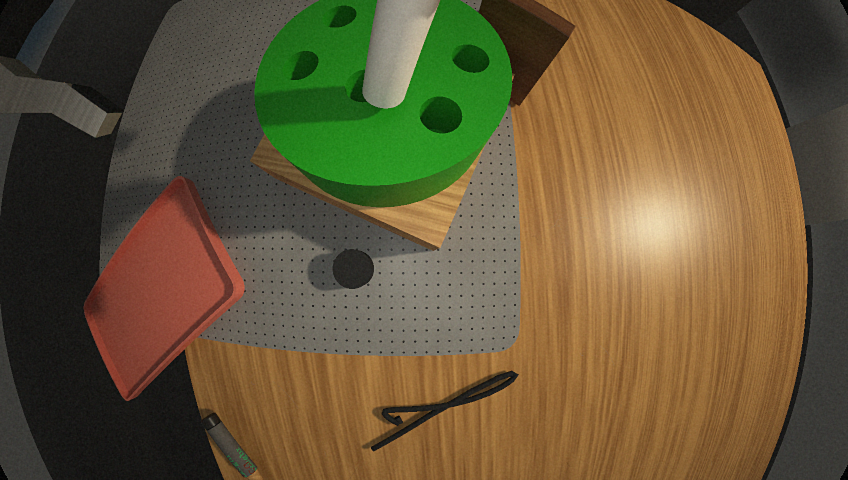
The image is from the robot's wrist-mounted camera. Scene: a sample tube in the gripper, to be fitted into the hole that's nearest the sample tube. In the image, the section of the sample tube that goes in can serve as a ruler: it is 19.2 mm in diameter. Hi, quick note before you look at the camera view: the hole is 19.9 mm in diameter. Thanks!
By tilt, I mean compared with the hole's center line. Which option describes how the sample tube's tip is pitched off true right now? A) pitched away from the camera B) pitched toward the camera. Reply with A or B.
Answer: B

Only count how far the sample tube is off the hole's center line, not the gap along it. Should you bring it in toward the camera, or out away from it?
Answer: Out away from it

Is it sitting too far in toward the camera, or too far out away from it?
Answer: Too far in toward the camera

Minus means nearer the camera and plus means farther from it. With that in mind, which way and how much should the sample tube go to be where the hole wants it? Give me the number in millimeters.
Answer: +11 mm

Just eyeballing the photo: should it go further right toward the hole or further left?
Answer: It should go further left.

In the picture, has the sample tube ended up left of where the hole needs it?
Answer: No

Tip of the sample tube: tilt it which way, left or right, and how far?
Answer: 12.5° to the right

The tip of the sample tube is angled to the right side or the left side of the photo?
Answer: It is angled to the left side.

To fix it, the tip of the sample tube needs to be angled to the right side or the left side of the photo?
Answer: It needs to be angled to the right side.
